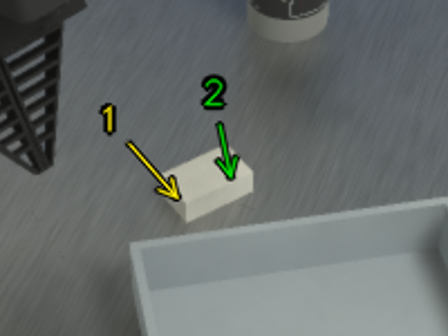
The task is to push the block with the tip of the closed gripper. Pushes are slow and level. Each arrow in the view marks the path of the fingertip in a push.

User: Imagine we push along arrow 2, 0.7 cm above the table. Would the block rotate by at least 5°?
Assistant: Yes
